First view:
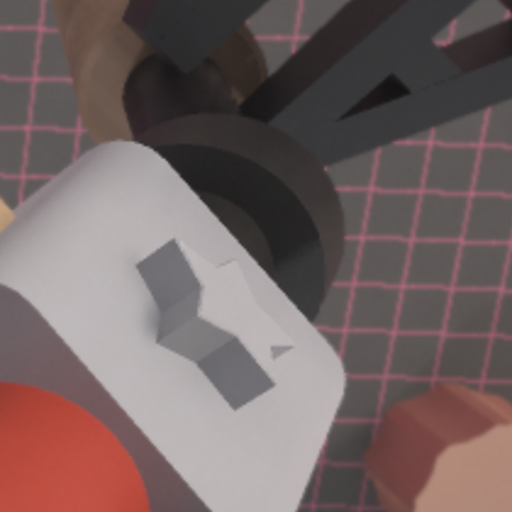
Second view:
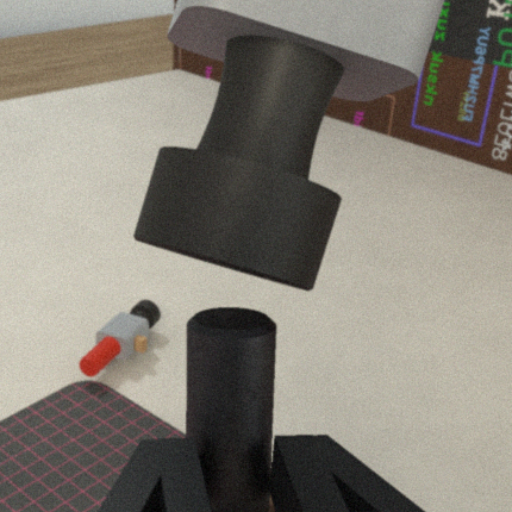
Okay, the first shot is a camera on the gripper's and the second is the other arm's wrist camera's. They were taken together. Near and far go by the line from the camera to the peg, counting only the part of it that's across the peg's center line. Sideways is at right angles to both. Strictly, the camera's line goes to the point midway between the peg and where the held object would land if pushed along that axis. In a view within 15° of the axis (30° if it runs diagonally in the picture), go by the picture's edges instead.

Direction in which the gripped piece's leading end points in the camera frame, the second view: [-0.28, 0.96, 0.08]

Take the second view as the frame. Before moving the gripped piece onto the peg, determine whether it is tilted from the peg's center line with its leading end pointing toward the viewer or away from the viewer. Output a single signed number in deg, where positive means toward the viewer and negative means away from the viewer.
+15

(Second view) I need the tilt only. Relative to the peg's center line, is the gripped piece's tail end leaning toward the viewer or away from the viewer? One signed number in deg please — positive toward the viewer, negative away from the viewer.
-15

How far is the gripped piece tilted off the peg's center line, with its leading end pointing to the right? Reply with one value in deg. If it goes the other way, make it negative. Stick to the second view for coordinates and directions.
-16

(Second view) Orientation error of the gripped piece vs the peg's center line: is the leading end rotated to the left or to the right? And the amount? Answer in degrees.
Left, 16°

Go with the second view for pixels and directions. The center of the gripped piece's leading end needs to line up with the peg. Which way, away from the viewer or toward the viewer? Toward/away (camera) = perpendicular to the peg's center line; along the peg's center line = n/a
Toward

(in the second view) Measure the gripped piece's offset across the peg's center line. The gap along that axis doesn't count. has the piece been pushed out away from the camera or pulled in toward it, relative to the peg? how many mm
pushed out away from the camera, 1 mm
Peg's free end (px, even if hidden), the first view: (209, 183)
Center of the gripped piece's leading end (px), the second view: (220, 265)
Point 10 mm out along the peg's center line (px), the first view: (234, 243)
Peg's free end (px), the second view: (231, 317)
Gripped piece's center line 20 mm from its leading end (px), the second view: (289, 41)
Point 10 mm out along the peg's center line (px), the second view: (234, 204)
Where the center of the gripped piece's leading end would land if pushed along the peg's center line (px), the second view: (219, 314)
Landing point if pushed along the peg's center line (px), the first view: (204, 201)
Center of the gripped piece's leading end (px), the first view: (215, 227)
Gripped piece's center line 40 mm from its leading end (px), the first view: (35, 476)
